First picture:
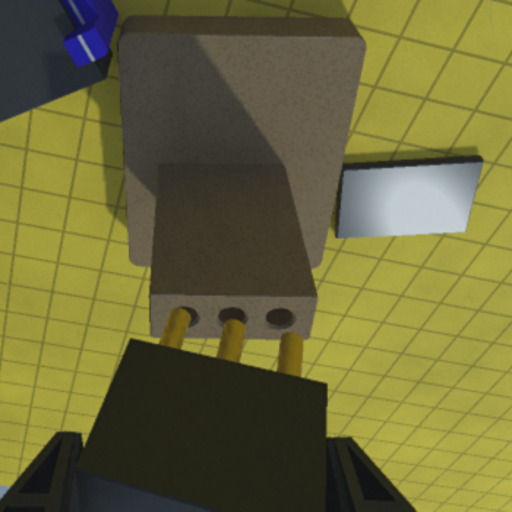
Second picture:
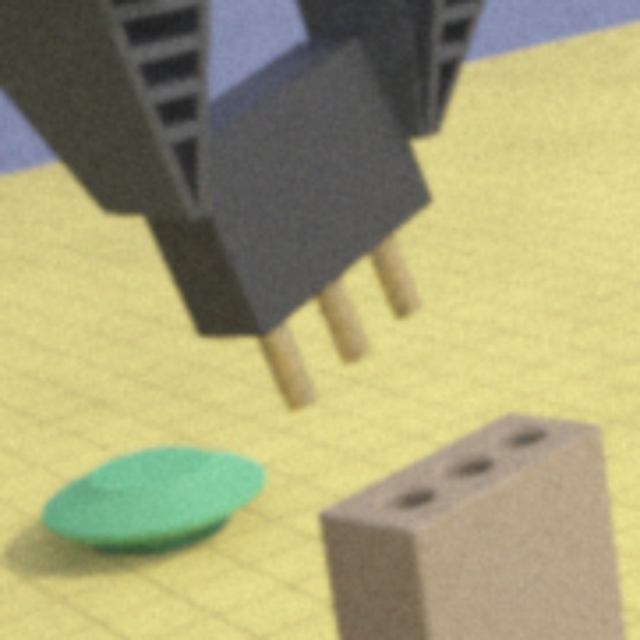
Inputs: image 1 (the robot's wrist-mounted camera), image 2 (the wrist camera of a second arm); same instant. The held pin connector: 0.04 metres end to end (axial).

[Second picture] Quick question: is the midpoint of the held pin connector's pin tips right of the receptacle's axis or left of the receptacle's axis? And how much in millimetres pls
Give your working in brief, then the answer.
Leading end at [357, 355], receptacle at [464, 466]
Gap along the axis ≈ 14.7 mm
Pushed straight in, it lands at [372, 456]
Its miss has a component of 89.2 px left
Scale that way ≈ 7.29 px/mm
Offset = 89.2 / 7.29 = 12.2 mm
Final answer: 12.2 mm left
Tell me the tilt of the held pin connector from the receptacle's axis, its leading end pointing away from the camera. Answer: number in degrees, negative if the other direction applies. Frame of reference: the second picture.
+6
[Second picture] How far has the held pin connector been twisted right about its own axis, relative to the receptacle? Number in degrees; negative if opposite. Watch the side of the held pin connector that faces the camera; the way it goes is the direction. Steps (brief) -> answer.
Across its leading end, its midline runs from [292, 411] to [417, 303]
Matched to the receptacle, that would run from [292, 411] to [417, 303]
So it's rolled about 0°
Final answer: 0
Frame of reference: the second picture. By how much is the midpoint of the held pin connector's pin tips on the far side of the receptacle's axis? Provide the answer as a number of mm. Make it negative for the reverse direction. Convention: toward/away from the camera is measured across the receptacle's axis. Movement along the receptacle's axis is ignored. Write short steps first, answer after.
The second picture: leading end at [357, 355], receptacle at [464, 466]
The first picture: leading end at [234, 327], receptacle at [231, 318]
Let g be the gap along the axis, d the offset away from the second picture's camera, and s the offset to the right in the second picture
s ≈ -12.2 mm
In the second picture it looks 17.0 mm out along the axis: 0.94 g + 0.34 d + 0.01 s = 17.0
In the first picture it looks 0.5 mm across the axis (right is positive): 0.8 d + 0.6 s = 0.5
Solving: g = 14.7 mm, d = 9.8 mm
Final answer: +9.8
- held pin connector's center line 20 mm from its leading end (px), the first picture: [216, 412]
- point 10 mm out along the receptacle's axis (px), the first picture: [234, 353]
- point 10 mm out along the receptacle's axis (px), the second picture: [454, 396]
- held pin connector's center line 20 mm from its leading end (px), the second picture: [302, 227]
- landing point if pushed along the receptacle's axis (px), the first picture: [230, 274]
